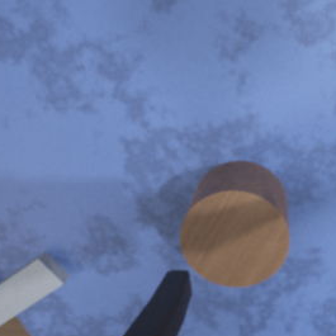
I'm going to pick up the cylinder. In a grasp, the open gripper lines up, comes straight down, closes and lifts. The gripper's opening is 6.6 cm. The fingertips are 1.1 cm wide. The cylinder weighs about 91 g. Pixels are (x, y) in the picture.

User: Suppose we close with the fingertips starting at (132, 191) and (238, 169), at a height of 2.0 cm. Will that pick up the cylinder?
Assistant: No.
